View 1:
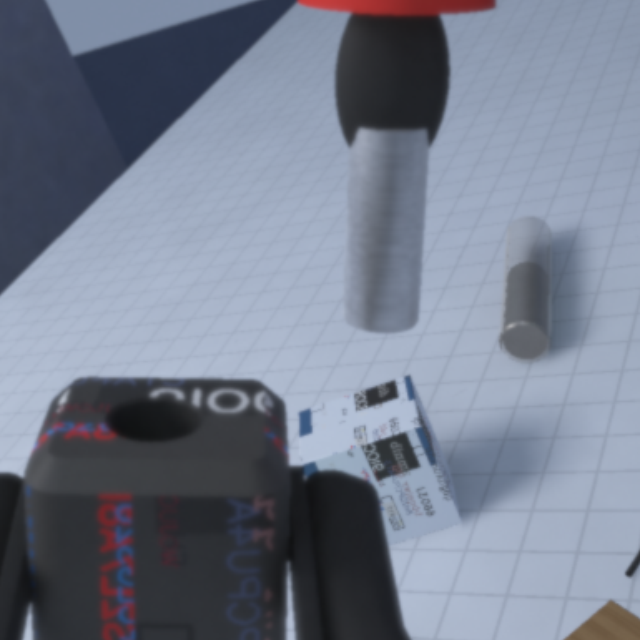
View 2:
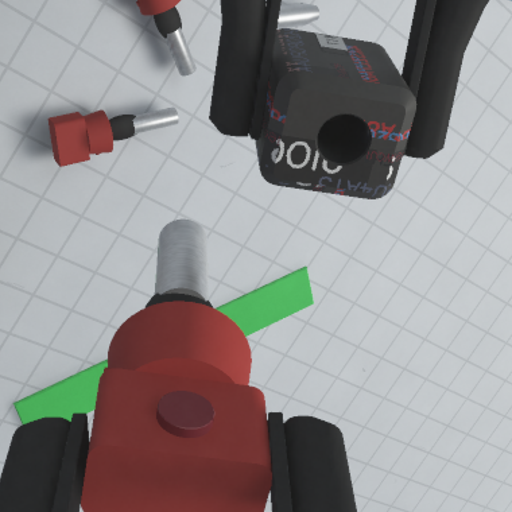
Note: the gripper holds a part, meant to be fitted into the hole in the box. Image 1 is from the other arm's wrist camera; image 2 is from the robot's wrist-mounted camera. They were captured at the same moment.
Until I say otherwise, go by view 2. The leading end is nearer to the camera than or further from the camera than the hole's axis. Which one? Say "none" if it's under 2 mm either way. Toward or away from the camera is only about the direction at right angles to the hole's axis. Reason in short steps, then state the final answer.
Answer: View 2: leading end at (182, 239), hole at (343, 139)
View 1: leading end at (380, 319), hole at (154, 418)
Let g be the gap along the axis, d the offset away from view 2's camera, and s the offset to the right in view 2
s ≈ -27.6 mm
In view 2 it looks 5.8 mm out along the axis: 0.42 g + 0.88 d + 0.21 s = 5.8
In view 1 it looks 9.5 mm out along the axis: 0.89 g + 0.44 d - 0.11 s = 9.5
Solving: g = 1.0 mm, d = 12.7 mm
So: further
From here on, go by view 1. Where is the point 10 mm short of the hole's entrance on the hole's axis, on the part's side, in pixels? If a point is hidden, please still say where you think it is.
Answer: (152, 312)
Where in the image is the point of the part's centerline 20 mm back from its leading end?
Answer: (389, 132)
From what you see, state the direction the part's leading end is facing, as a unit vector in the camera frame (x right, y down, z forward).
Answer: [-0.01, 0.96, 0.28]
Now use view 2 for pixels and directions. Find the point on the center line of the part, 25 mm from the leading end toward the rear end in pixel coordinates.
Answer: (180, 327)
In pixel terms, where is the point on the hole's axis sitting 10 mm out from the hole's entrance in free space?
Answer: (353, 166)
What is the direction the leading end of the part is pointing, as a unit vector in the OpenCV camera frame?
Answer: [-0.01, -0.47, 0.89]
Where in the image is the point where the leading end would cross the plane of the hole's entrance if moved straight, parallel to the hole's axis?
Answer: (183, 236)
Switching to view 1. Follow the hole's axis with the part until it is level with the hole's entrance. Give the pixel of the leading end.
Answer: (380, 328)
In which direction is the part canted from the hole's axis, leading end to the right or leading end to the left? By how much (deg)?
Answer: 0°
